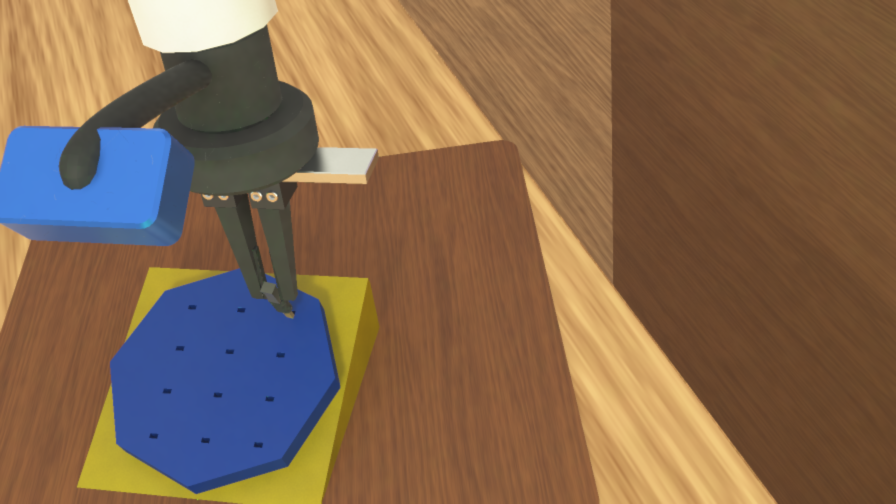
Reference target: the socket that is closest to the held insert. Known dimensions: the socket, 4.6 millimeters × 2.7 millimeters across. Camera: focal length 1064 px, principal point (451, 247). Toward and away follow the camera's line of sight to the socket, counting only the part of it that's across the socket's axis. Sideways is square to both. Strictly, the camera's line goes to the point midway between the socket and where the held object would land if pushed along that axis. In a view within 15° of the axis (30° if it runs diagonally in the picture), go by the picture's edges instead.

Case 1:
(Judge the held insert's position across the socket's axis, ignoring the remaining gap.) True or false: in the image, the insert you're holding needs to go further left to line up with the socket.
False
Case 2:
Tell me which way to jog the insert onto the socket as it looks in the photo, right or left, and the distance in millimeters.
Right, 1.1 millimeters
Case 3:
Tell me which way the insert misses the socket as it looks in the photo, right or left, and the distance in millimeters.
Left, 1.1 millimeters
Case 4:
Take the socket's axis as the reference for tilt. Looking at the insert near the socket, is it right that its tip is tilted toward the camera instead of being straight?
No
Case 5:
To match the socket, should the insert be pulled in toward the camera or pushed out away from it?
Pushed out
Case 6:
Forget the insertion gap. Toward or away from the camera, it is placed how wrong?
Too much toward the camera
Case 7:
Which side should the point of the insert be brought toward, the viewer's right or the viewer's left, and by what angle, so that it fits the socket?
The viewer's left, 4°
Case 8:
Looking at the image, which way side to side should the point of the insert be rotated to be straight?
Left
